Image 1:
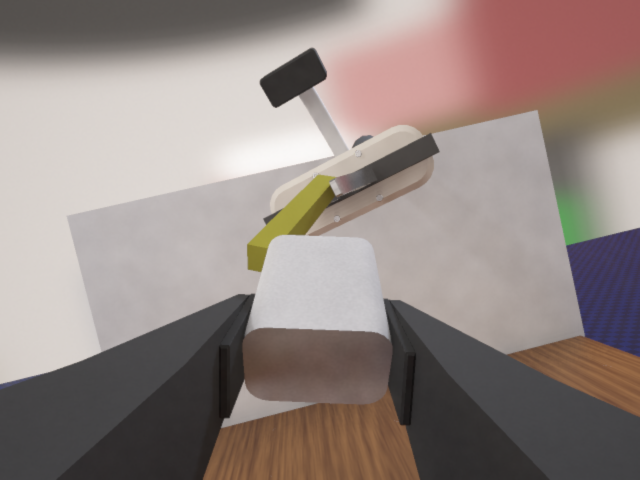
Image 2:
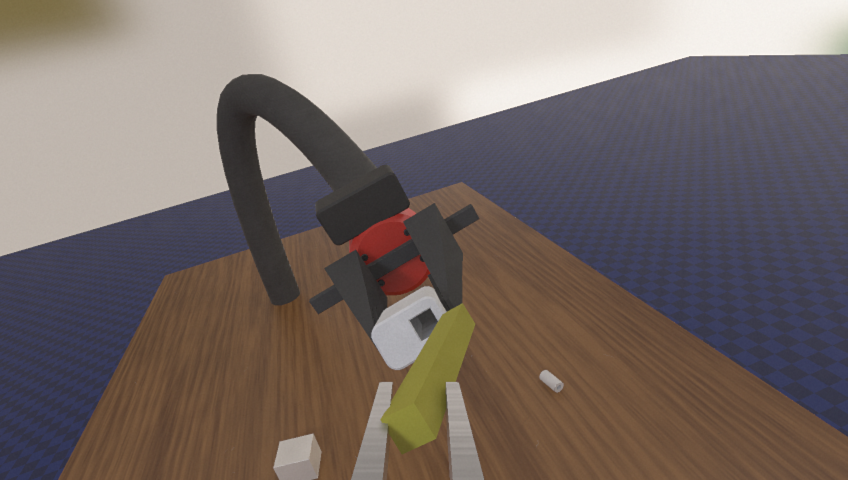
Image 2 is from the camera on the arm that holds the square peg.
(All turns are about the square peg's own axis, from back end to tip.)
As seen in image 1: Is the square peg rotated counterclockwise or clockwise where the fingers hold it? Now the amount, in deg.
32° clockwise
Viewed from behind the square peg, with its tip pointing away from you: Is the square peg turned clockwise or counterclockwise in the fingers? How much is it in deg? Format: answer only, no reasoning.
32° counterclockwise
